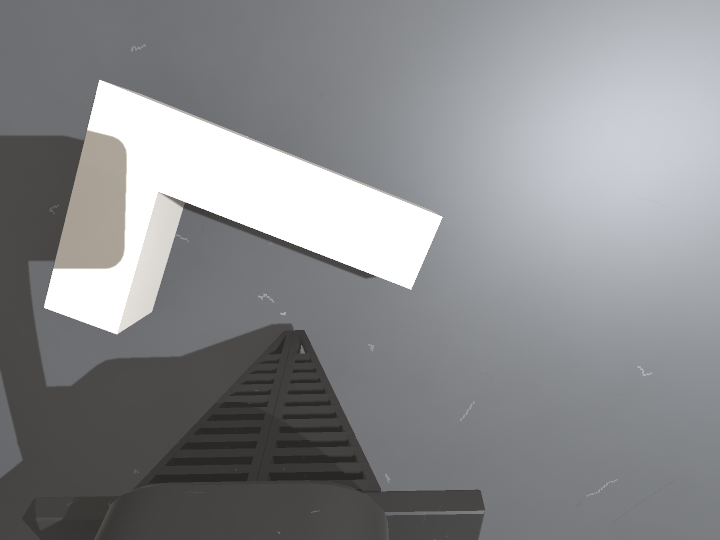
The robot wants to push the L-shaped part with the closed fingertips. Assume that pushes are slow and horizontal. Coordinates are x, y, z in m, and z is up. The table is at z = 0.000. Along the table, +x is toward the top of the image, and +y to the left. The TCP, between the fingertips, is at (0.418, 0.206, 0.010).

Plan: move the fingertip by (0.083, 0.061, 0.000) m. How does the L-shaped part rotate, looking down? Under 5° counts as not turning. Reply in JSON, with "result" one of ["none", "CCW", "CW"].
{"result": "CW"}
